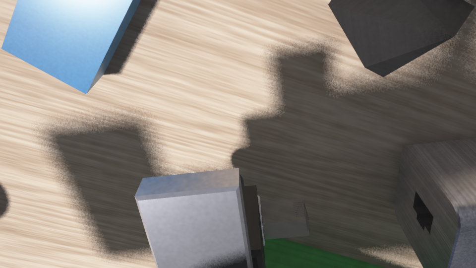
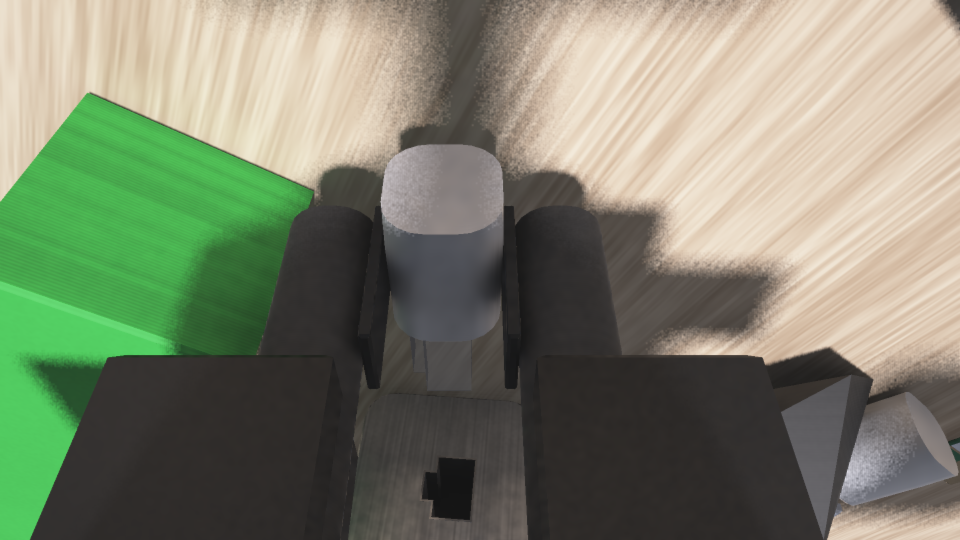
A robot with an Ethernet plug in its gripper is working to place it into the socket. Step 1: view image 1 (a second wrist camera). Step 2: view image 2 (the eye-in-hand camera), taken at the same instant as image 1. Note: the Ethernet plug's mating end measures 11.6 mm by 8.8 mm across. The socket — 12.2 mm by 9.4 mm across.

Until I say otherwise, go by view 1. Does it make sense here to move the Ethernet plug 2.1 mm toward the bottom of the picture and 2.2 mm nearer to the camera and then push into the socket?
No. Roll the Ethernet plug 4.7° clockwise, as seen from its tail end. Then make that move, and slide it straight in.
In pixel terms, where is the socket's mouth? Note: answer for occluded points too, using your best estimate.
(422, 211)
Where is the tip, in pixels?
(306, 216)
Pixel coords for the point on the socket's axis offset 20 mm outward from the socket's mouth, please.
(360, 217)
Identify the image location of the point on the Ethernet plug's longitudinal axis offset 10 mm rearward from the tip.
(276, 218)
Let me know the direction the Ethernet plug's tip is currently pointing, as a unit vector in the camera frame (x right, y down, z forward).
[0.99, -0.11, -0.06]
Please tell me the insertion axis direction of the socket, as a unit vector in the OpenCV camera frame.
[0.99, -0.11, -0.06]
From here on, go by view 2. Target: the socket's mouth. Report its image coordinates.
(453, 487)
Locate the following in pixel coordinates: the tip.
(450, 359)
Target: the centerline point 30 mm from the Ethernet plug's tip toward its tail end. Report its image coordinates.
(444, 216)
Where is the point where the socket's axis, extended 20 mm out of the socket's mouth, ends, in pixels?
(451, 433)
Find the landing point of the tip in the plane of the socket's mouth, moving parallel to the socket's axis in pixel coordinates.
(455, 472)
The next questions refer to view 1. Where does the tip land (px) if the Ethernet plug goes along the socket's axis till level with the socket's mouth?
(418, 205)
